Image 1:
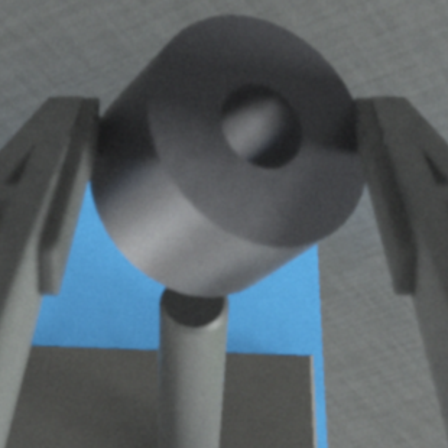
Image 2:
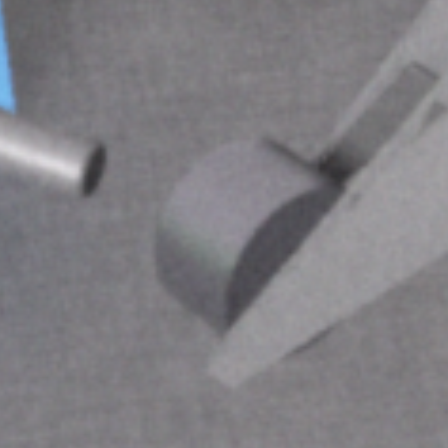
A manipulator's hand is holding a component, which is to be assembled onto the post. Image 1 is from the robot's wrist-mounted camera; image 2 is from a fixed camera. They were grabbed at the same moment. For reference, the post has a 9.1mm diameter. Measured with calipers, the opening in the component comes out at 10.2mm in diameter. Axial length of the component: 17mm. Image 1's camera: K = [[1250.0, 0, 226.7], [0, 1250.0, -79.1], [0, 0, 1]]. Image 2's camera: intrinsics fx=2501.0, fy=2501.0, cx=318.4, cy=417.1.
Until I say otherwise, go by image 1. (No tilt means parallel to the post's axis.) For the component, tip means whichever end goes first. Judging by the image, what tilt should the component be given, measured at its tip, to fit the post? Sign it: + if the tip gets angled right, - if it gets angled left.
25.1°

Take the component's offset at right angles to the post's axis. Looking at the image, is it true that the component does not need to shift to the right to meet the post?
No

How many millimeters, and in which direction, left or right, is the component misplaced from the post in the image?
0.6 mm, left

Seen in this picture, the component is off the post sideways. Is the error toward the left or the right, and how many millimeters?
Toward the left, 0.6 mm

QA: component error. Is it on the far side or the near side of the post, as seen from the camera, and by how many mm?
Far side, 1.7 mm

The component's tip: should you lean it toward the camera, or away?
toward

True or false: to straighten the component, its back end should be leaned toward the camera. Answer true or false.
false

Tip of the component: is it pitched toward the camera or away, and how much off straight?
Away, 14.3°
